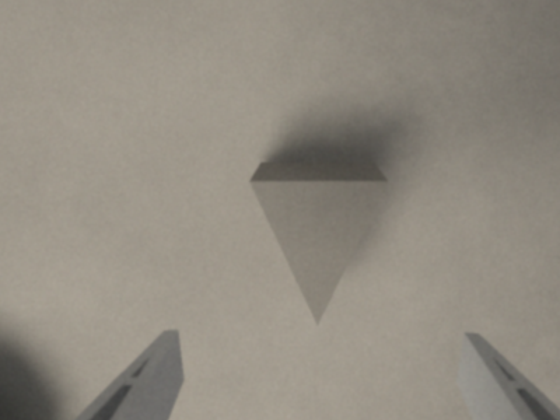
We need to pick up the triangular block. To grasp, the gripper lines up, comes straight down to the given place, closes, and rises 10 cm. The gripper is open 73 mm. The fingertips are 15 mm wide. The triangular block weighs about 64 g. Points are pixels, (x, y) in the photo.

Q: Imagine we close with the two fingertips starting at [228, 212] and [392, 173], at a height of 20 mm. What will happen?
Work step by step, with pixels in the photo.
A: Way in: clear.
The fingers overlap it by 23 mm from their tips.
Width at the pads: 50 mm
Once gripped, the pads press on it about 5° from head-on.
Weight: about 64 g
Center of mass: [317, 219], 15 mm horizontally from the middle of where it's gripped
The pads can hold that.
Answer: It's held firmly, and lifts cleanly.
